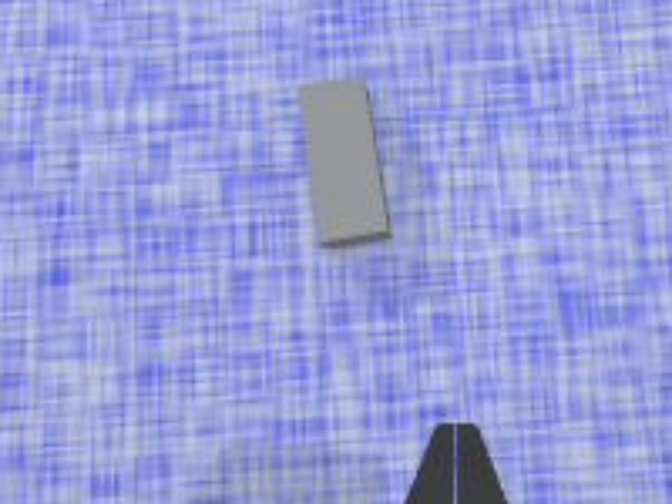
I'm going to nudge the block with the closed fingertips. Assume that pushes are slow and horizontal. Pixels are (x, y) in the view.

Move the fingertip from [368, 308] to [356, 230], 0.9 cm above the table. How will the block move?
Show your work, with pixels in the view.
In the view, it goes mostly up.
The center of mass is at [345, 163].
The push's line passes through the center of mass.
Pushing up, through the center of mass, slides it with almost no turn.
Answer: It slides along with almost no turn.
